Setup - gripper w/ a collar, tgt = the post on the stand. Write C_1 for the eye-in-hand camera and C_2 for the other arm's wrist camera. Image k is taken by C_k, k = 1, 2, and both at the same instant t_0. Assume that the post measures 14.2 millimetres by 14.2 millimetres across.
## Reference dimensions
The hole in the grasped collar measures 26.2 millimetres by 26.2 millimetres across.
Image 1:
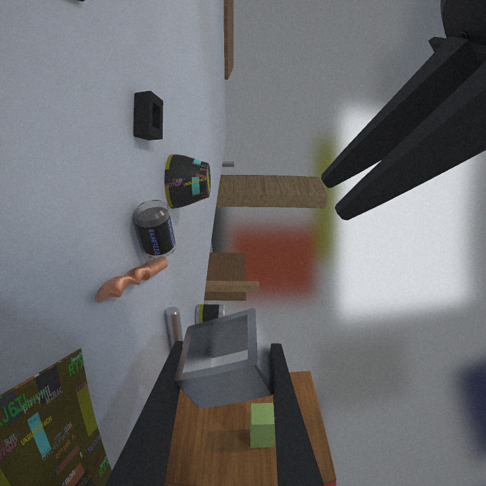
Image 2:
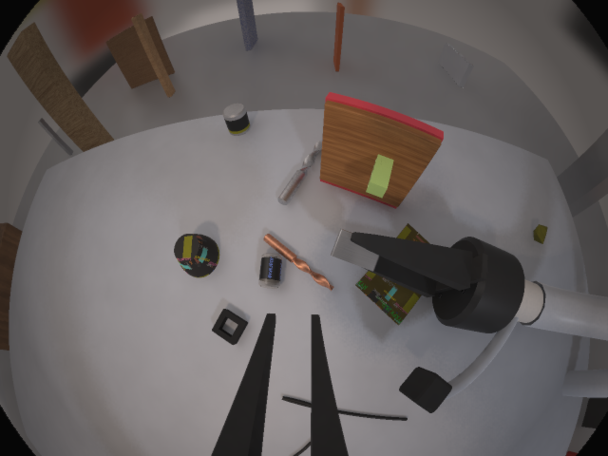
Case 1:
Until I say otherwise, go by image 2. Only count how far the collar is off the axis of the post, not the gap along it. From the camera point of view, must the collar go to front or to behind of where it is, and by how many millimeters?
To front, 14.8 mm
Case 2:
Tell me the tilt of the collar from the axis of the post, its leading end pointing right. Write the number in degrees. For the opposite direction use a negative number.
2
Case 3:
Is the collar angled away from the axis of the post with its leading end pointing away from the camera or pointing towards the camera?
Towards
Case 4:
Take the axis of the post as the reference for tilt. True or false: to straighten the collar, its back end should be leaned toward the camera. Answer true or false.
true
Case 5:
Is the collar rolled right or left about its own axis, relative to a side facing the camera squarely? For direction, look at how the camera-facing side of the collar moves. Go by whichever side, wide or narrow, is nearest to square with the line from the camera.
Right
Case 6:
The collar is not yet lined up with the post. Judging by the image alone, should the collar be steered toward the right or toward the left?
Toward the right
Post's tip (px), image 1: (264, 413)
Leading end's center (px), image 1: (235, 372)
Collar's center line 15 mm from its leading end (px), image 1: (221, 351)
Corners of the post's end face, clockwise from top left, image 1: (251, 403), (276, 402), (279, 423), (251, 424)
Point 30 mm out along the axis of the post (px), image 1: (268, 380)
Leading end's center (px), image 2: (360, 236)
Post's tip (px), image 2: (376, 190)
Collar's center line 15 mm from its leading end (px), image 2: (353, 254)
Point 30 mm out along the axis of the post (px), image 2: (366, 222)
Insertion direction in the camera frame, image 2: [0.38, -0.86, 0.34]
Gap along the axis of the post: 35.9 mm
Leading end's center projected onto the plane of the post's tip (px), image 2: (371, 199)
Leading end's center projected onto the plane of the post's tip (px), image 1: (236, 413)
